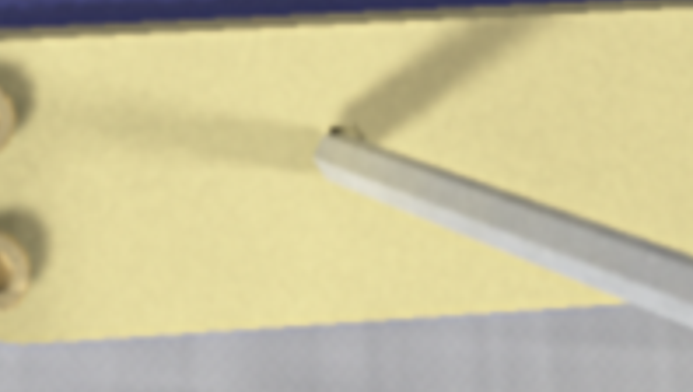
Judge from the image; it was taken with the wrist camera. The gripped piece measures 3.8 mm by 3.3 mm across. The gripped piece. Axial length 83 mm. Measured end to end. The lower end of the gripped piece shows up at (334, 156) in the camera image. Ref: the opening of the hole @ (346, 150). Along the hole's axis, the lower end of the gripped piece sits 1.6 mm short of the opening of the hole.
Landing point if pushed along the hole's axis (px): (323, 153)

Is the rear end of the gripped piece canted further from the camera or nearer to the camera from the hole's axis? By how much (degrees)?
Nearer, 0.5°

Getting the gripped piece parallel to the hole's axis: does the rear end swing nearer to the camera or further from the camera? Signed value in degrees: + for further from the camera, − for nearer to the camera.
0.5

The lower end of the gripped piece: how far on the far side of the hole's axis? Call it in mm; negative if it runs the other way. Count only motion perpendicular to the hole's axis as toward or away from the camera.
-2

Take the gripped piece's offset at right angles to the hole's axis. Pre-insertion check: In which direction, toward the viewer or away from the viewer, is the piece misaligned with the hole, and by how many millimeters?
Toward the viewer, 2 mm

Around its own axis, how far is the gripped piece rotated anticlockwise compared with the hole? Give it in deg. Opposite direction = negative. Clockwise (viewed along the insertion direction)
-0.6
